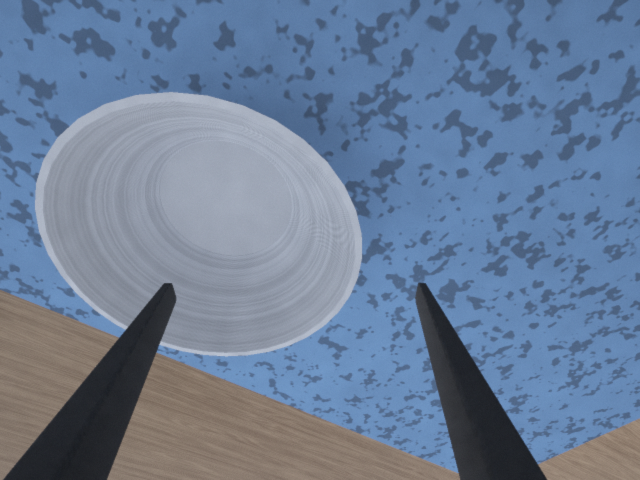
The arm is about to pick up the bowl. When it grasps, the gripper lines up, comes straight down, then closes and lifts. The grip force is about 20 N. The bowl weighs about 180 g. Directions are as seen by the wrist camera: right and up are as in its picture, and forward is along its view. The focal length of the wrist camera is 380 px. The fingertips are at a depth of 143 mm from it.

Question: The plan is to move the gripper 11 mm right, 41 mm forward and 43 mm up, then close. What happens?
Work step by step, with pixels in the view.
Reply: Open fingertips: [229, 190] and [417, 190]
Their height above the table: 53 mm
Way in: clear.
The fingers overlap it by 6 mm from their tips.
Width at the pads: 13 mm
Once gripped, the pads press on it about 25° from head-on.
Weight: about 180 g
Center of mass: [219, 221], 79 mm horizontally from the middle of where it's gripped
That's more twist than the pads can resist.
Answer: It swings in the fingers, since they grip too far from its center of mass.

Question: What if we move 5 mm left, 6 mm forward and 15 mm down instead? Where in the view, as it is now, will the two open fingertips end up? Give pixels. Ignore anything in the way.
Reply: [168, 325] and [400, 325]

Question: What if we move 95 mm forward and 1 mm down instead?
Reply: [232, 271] and [378, 271]

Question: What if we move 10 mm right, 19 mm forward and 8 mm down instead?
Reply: [216, 303] and [429, 303]

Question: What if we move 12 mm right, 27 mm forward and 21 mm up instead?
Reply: [224, 234] and [427, 234]
